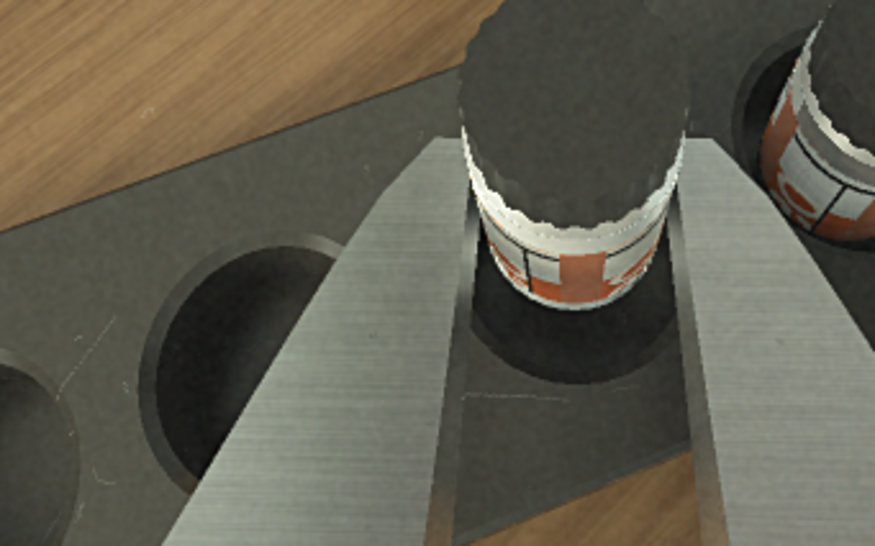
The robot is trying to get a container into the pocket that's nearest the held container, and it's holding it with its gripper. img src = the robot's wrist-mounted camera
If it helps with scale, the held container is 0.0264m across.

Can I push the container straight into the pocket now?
Yes. It's lined up and straight, so guide it straight in.

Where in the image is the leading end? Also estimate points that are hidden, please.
(572, 223)

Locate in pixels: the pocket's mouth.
(573, 246)

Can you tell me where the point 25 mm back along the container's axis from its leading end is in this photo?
(572, 176)

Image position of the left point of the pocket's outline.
(458, 247)

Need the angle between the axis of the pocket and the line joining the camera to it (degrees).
13

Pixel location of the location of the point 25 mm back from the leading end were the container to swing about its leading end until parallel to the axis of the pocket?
(571, 176)

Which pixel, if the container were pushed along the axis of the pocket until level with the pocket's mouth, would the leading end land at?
(572, 226)
